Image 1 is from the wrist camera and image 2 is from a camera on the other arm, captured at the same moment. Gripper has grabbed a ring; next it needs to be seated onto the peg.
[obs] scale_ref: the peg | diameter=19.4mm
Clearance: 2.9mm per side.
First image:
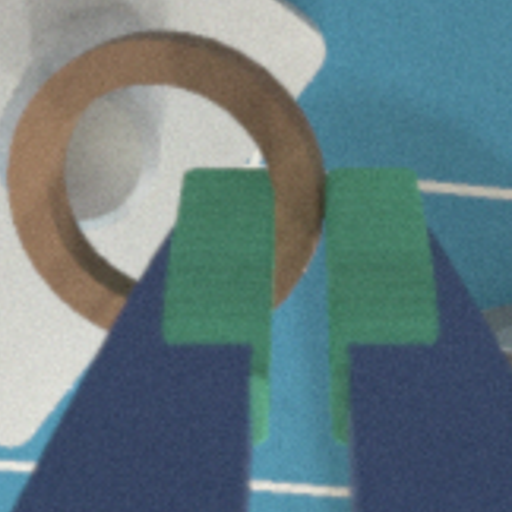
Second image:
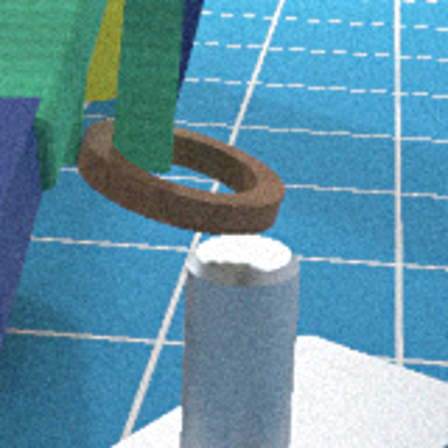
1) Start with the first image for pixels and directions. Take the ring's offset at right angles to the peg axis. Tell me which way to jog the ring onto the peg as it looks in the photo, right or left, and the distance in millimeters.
Left, 11.5 millimeters

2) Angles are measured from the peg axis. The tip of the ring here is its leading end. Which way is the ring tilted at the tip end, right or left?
Right

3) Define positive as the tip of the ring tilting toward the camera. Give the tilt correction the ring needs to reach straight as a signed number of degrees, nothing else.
-4

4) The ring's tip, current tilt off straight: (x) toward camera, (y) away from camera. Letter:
x
